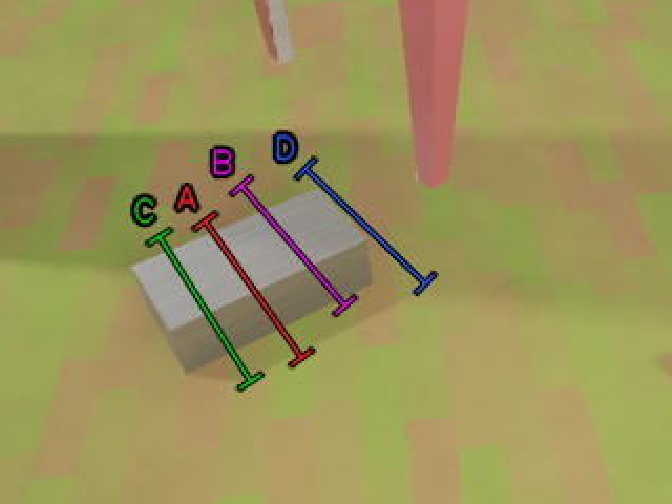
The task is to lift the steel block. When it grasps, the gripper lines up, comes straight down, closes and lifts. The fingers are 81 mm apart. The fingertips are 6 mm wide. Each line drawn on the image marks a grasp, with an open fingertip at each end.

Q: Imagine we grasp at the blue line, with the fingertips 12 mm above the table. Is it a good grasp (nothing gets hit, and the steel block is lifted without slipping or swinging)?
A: No.
